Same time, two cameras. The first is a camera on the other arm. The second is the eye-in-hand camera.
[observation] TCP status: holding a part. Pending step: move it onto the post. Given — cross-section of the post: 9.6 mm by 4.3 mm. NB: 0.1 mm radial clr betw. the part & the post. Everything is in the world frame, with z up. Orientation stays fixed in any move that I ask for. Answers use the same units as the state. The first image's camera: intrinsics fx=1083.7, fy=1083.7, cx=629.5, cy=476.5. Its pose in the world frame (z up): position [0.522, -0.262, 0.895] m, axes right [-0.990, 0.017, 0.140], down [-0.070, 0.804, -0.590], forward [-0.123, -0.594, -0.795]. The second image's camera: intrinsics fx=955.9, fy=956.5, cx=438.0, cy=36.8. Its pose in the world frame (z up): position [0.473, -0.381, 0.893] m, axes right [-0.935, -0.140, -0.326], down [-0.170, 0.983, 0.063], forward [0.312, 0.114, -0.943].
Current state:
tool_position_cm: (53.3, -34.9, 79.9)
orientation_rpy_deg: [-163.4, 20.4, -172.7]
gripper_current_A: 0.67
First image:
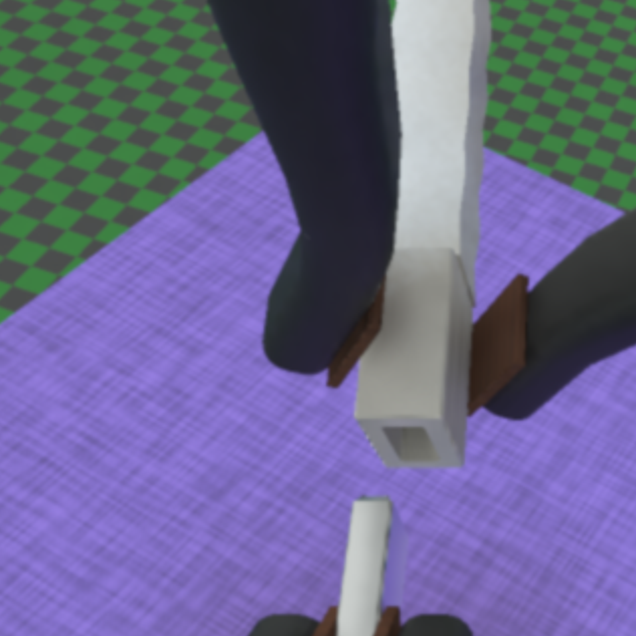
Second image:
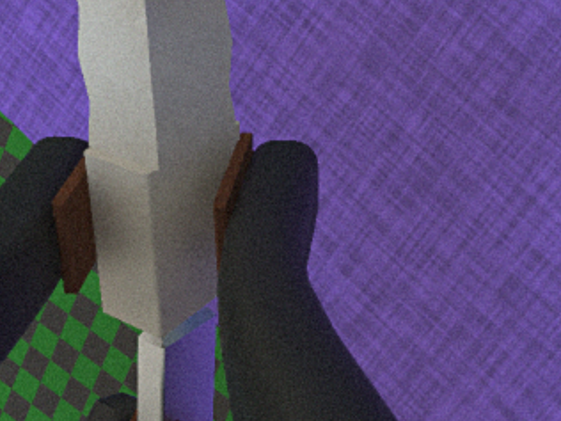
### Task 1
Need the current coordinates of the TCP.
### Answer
(53.3, -34.9, 79.9)
